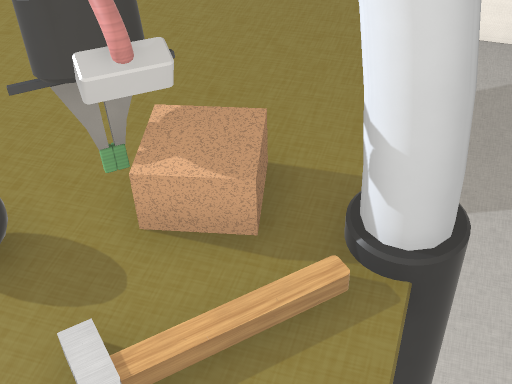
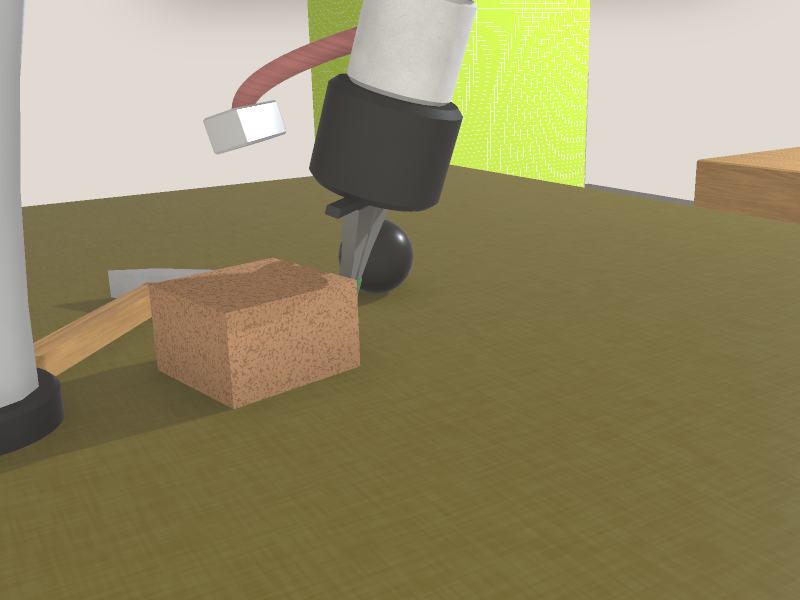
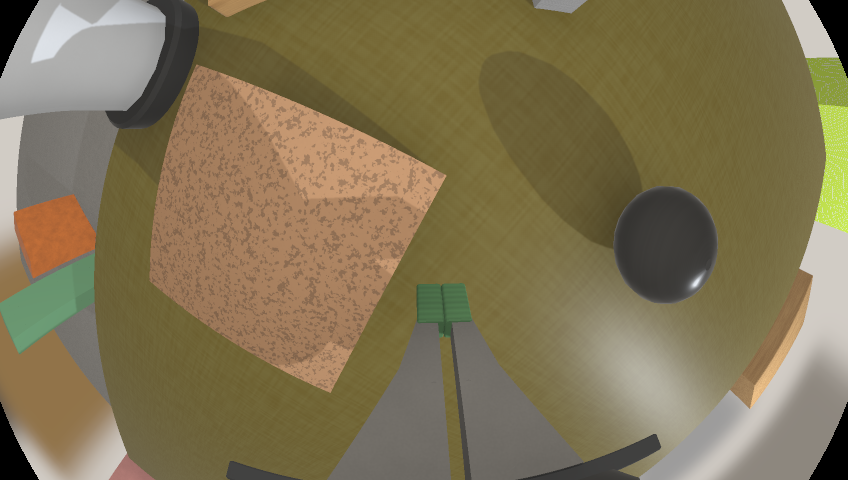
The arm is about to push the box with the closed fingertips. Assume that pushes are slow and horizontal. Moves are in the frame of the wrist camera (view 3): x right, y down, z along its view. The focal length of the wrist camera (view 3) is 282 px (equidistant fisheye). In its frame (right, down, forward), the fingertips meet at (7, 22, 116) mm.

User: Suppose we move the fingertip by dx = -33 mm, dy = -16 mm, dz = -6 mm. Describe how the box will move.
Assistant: It slides along with almost no turn.
